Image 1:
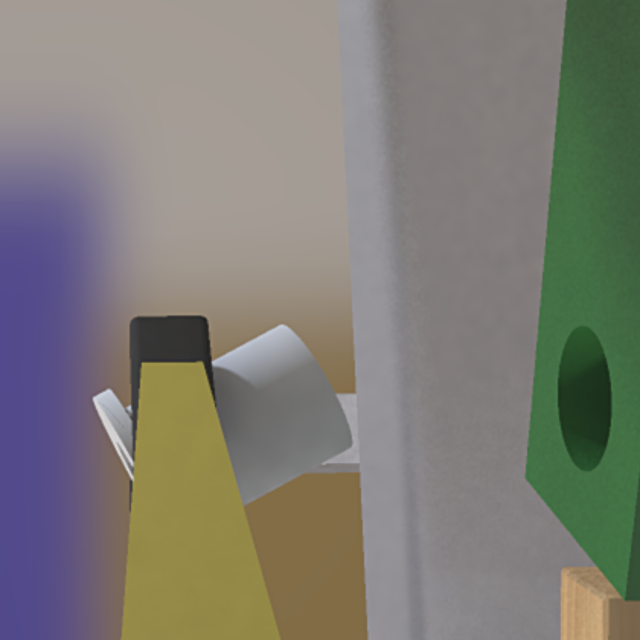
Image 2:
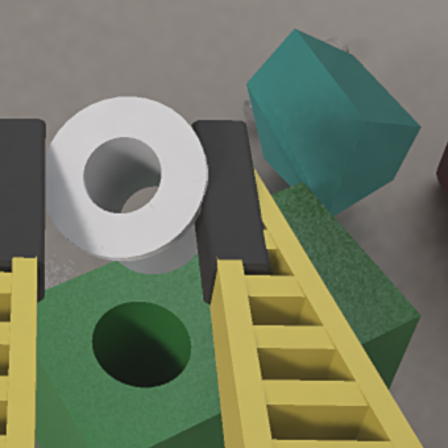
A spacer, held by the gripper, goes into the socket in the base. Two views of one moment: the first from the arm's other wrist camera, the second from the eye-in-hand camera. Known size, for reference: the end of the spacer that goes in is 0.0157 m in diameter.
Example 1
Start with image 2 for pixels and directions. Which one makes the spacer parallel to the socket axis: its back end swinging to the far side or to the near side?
Far side
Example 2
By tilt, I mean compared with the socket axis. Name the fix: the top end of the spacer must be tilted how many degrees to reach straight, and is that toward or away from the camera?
25 degrees away from the camera
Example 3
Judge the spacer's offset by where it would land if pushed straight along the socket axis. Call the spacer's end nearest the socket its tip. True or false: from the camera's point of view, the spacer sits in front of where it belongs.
False
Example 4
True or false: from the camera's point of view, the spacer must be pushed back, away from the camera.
False
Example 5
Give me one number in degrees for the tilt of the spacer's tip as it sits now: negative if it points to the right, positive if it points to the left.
-12°
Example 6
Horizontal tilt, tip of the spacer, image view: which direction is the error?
Right
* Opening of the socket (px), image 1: x=583, y=398
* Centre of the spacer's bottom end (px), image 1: x=314, y=386
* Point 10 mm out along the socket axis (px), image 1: x=490, y=399
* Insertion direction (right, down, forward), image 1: [1.00, -0.01, -0.05]
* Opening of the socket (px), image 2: x=141, y=343
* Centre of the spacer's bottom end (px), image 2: x=154, y=220
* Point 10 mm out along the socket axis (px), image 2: x=145, y=308
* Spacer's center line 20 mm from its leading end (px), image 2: x=125, y=180
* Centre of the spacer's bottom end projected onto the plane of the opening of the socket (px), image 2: x=140, y=331
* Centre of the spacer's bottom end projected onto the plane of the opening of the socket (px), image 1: x=577, y=383
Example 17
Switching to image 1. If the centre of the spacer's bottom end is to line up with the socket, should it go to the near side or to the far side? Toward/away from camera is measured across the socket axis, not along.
Near side
